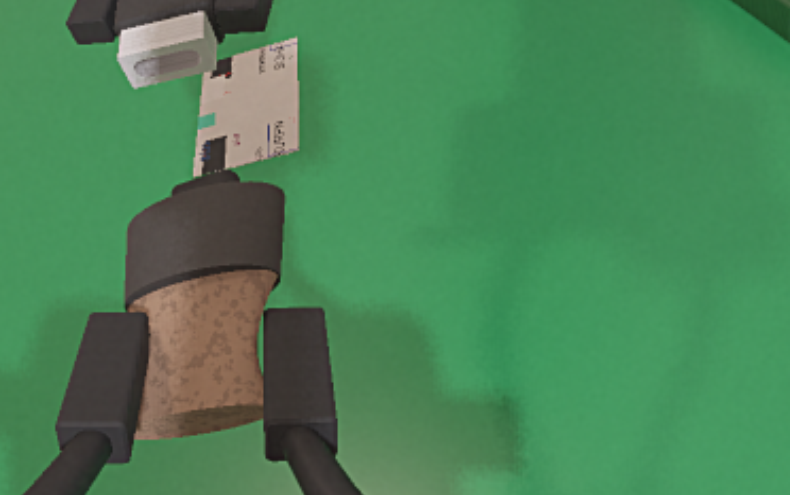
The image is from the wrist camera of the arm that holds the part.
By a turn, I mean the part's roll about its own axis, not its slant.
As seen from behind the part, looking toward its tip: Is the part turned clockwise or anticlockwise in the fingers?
Anticlockwise

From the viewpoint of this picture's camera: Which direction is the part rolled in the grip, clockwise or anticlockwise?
Anticlockwise

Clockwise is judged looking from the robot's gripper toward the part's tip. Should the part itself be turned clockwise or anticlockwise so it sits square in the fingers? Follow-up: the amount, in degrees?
25.7 degrees clockwise

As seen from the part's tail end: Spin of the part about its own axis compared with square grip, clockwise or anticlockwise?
Anticlockwise
